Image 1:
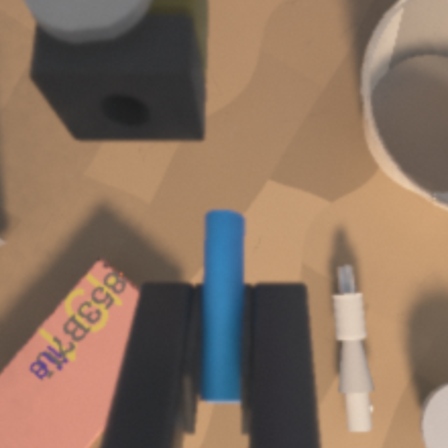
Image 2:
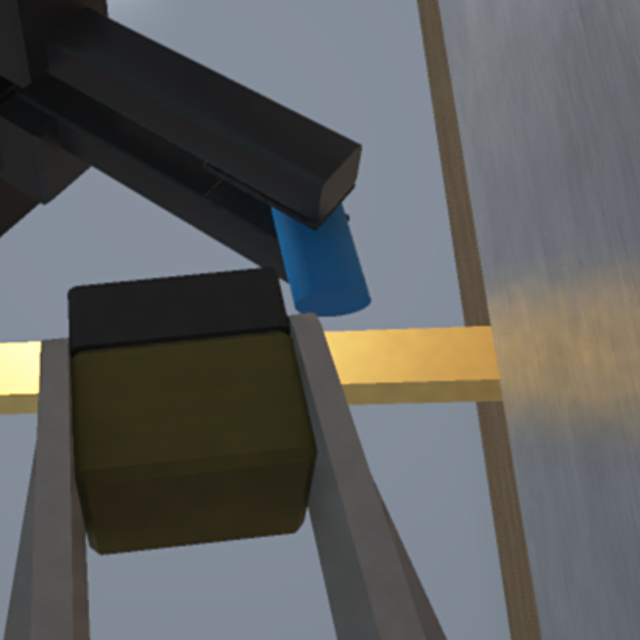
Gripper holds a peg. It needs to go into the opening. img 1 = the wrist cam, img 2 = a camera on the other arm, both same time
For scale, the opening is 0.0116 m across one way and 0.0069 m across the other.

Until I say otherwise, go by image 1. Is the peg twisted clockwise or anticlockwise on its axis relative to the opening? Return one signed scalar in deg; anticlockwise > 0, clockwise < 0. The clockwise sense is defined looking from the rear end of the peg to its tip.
6
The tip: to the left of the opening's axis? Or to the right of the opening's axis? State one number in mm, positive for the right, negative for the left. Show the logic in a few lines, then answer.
Tip at (225, 217), opening at (126, 111)
Gap along the axis ≈ 9.4 mm
Pushed straight in, it lands at (226, 163)
Its miss has a component of 101.3 px to the right
Scale that way ≈ 6.53 px/mm
Offset = 101.3 / 6.53 = 15.5 mm
Final answer: 15.5
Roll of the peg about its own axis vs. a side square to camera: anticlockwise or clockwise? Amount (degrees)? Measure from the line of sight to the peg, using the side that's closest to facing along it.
Anticlockwise, 9°
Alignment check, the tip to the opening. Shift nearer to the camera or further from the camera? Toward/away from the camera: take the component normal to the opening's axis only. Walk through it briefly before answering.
Image 1: tip at (225, 217), opening at (126, 111)
Image 2: tip at (333, 303), opening at (174, 325)
Let g be the gap along the axis, d the offset away from image 1's camera, and s the offset to the right in image 1
s ≈ 15.5 mm
In image 1 it looks 16.3 mm out along the axis: 0.93 g + 0.37 d - 0.03 s = 16.3
In image 2 it looks 22.7 mm across the axis (right is positive): 1.0 d + 0.07 s = 22.7
Solving: g = 9.4 mm, d = 21.6 mm
Final answer: Nearer
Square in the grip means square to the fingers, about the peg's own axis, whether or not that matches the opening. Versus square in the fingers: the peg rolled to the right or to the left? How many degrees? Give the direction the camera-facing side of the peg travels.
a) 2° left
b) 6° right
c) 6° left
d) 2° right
c
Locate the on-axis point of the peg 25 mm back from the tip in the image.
(222, 376)
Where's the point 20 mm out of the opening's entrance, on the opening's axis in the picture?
(116, 254)
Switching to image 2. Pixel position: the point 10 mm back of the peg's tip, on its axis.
(318, 248)
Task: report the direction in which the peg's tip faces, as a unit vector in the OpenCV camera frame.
[0.11, 0.73, -0.68]
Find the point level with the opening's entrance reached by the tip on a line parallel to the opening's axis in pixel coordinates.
(348, 360)
